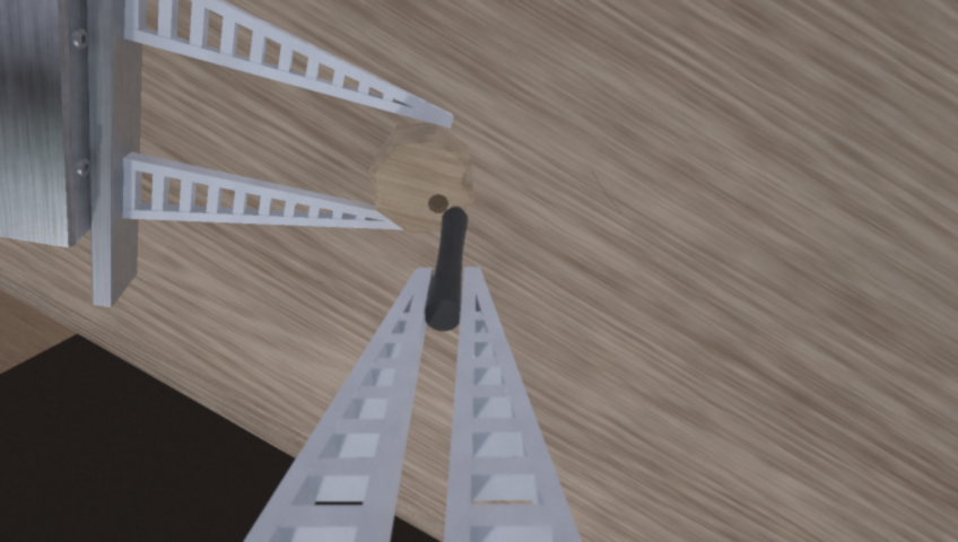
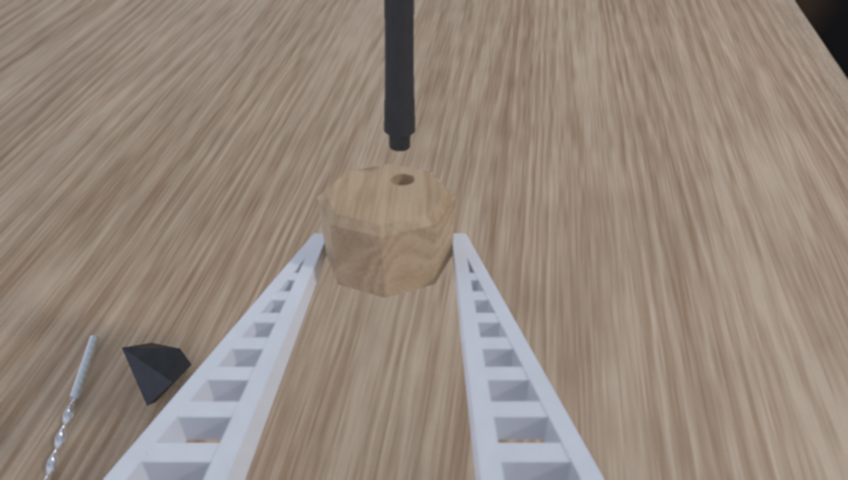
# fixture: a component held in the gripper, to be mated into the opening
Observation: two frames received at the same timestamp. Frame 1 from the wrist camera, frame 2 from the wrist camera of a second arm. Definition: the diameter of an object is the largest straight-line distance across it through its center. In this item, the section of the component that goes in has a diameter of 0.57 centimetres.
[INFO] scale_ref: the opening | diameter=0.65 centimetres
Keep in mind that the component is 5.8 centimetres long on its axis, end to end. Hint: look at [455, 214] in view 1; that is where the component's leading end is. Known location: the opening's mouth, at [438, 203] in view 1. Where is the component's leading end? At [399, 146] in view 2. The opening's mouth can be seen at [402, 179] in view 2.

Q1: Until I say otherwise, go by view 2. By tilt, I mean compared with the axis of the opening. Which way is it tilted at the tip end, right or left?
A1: left
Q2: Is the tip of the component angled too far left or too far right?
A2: Too far left
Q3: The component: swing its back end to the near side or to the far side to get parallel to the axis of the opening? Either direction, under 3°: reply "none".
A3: far side
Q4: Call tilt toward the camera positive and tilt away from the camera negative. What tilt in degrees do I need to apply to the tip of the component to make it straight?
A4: +5°
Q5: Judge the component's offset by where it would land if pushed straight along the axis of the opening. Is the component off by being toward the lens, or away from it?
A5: Away from the lens, 5.4 mm.
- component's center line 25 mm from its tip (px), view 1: [451, 248]
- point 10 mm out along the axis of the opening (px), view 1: [438, 215]
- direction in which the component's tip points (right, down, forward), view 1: [0.01, -0.47, 0.88]
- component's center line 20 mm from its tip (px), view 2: [399, 69]
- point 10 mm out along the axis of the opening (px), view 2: [401, 143]
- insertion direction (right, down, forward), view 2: [0.00, 0.82, 0.58]
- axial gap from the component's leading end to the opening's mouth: 6.8 mm
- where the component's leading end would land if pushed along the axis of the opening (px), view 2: [400, 170]
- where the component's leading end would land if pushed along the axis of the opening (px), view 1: [454, 206]
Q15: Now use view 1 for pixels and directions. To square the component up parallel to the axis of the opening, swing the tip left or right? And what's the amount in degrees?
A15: 5° left
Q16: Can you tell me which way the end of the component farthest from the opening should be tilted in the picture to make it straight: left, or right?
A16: Right
